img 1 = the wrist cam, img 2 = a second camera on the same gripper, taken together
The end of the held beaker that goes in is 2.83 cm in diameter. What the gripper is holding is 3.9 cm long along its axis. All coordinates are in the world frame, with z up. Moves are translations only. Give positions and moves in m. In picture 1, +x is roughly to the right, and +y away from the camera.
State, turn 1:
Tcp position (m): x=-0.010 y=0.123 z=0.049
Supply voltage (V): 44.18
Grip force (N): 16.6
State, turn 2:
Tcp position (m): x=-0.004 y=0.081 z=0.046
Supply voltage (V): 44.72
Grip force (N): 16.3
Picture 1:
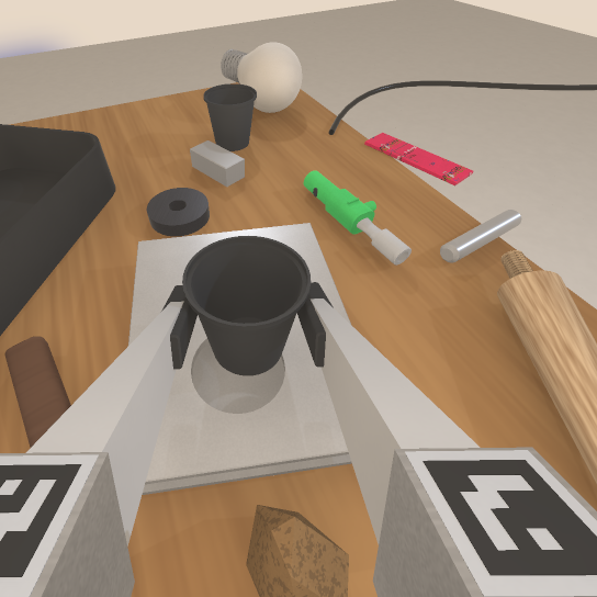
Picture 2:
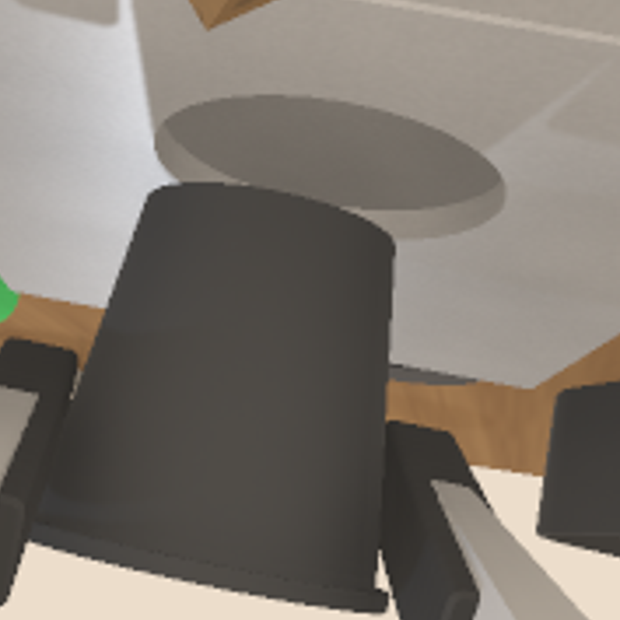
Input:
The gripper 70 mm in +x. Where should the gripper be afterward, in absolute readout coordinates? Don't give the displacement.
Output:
x=0.066 y=0.081 z=0.046
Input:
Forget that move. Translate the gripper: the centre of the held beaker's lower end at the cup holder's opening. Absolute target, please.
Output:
x=-0.009 y=0.074 z=0.042
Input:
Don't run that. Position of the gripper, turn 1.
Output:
x=-0.010 y=0.123 z=0.049
